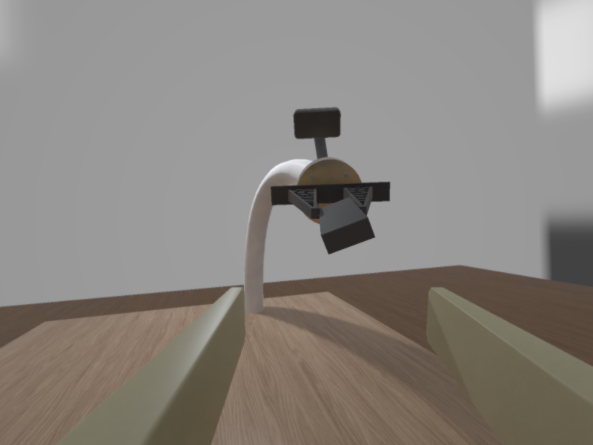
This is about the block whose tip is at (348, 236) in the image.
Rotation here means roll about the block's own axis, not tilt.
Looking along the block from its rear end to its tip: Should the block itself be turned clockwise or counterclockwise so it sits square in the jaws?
Counterclockwise

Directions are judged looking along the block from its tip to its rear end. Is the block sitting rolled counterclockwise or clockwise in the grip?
Counterclockwise
